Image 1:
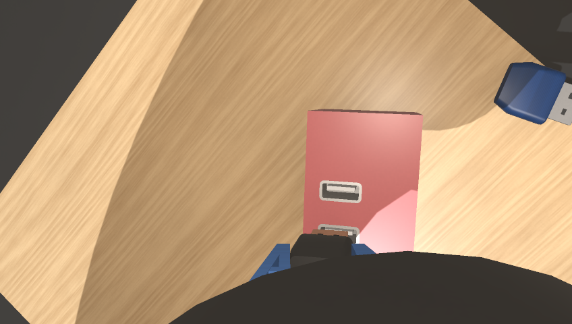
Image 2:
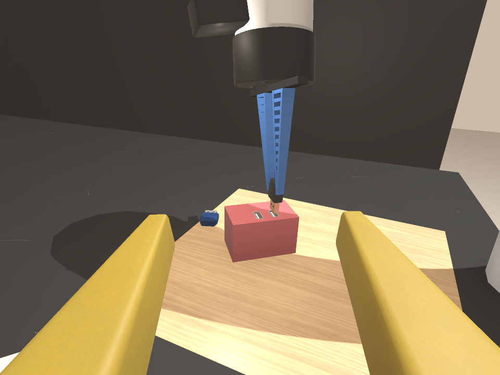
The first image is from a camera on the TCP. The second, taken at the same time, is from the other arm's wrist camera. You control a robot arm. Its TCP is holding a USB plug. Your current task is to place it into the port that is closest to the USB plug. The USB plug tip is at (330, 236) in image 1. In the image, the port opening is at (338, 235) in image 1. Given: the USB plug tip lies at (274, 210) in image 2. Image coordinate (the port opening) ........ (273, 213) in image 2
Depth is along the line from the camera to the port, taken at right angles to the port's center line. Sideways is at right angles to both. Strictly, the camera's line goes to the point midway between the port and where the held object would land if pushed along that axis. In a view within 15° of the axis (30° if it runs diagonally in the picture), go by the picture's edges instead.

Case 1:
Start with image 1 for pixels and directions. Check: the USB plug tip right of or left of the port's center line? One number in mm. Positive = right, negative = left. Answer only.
-2
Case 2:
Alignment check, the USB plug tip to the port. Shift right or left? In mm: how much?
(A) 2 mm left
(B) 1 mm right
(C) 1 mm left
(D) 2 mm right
D
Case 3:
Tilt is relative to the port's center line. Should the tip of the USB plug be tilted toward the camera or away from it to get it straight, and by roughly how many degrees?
Away from the camera, 1.6°
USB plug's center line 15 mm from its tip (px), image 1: (324, 251)
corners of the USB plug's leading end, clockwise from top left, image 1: (313, 228), (348, 231), (347, 243), (313, 241)
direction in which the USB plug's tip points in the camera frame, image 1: [0.22, -0.15, 0.96]
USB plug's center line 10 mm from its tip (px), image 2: (274, 201)
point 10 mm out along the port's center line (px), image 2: (274, 204)
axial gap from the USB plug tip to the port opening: 4 mm
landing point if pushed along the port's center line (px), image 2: (273, 214)
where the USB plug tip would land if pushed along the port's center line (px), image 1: (332, 232)
